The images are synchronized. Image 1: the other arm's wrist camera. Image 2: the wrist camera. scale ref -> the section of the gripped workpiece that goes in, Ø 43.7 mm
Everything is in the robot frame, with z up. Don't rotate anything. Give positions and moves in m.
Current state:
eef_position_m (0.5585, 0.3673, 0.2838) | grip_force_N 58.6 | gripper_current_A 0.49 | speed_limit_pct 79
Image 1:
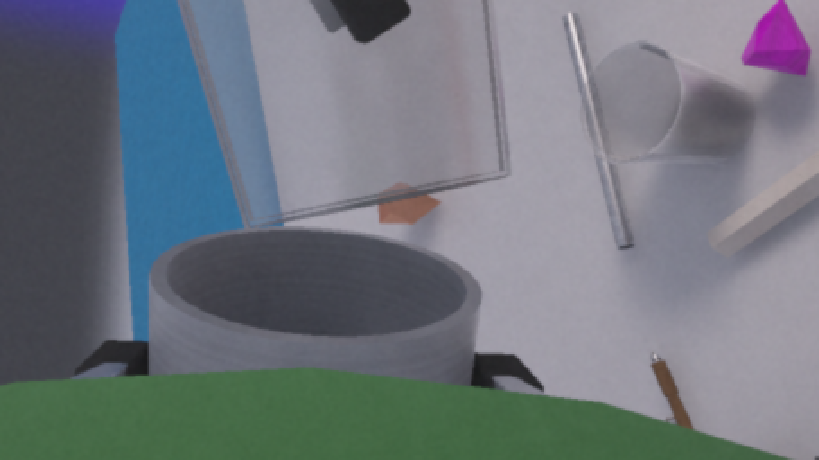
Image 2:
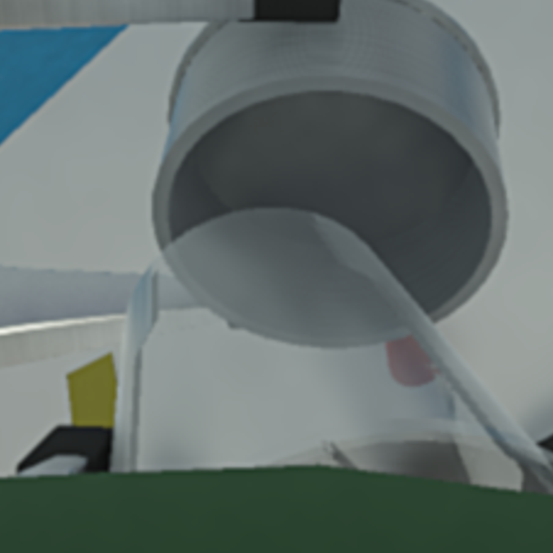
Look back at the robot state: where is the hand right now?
(0.5585, 0.3673, 0.2838)
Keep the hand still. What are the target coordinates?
(0.5585, 0.3673, 0.2838)
